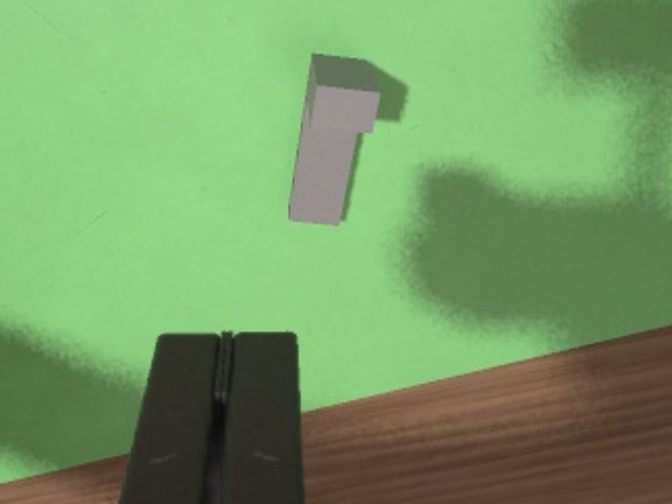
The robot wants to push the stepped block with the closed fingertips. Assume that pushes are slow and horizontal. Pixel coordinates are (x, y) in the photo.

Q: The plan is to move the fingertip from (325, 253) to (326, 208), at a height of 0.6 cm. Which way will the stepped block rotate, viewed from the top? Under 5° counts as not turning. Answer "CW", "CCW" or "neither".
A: neither
